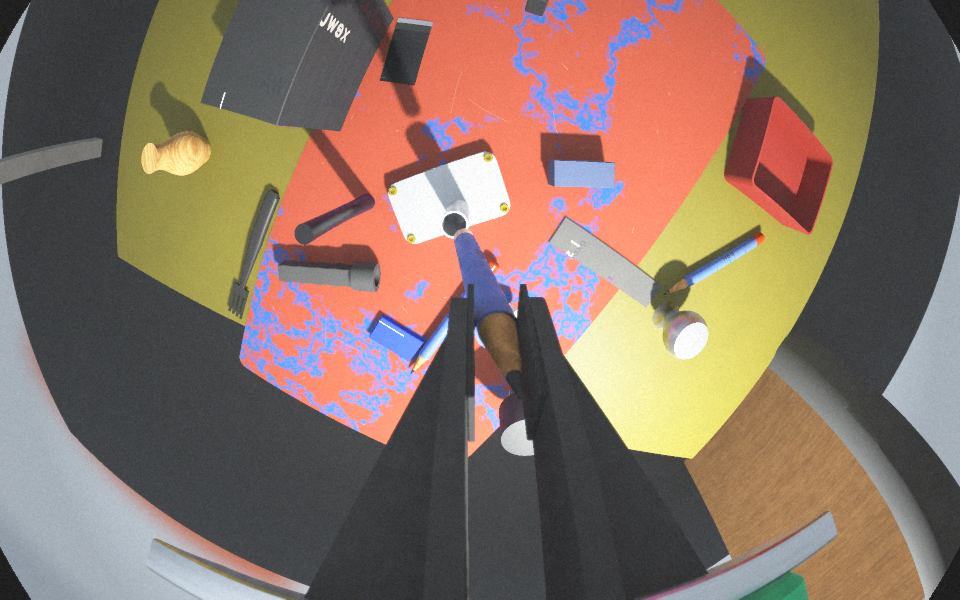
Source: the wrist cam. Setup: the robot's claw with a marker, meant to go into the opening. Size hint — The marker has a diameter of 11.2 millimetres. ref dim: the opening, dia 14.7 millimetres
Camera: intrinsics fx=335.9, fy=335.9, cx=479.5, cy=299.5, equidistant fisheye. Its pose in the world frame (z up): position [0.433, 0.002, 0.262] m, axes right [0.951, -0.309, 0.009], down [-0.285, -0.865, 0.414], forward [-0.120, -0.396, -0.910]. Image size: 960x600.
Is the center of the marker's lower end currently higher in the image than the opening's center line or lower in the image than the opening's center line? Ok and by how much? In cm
Lower, 0.36 cm

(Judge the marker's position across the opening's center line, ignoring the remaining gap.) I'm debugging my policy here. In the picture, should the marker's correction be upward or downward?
Upward

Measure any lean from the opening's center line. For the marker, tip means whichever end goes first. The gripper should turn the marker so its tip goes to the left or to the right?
So the tip goes to the right.

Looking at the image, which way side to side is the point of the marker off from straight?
Left

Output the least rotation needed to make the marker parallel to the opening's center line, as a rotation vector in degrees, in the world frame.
[0, -7, 0]

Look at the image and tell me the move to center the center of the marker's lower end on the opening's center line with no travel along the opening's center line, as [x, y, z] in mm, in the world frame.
[-5.0, 5.4, 0.0]

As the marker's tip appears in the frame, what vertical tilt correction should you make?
Tip tilted up

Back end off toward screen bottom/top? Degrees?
Toward screen top, 2°

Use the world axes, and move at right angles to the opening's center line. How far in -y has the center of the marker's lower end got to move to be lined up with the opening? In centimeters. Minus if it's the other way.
-0.54

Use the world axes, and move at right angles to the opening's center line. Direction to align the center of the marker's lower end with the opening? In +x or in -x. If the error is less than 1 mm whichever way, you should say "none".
-x

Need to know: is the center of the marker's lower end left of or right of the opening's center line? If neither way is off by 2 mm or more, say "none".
Right

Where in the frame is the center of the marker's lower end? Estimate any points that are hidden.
(463, 238)

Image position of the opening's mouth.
(454, 224)

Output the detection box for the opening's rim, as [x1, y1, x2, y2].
[442, 212, 466, 236]

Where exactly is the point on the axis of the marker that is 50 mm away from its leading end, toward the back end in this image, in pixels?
(472, 263)

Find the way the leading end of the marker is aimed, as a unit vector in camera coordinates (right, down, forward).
[-0.12, -0.38, 0.92]

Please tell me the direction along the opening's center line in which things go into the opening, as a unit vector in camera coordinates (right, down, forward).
[-0.01, -0.41, 0.91]

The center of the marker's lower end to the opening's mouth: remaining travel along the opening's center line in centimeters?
Hard to tell when looking along the axis: about 1.10 to 3.20 cm. A look from the side would help.

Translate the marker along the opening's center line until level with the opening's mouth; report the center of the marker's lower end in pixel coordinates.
(464, 230)

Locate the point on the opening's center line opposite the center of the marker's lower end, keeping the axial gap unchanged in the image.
(451, 232)
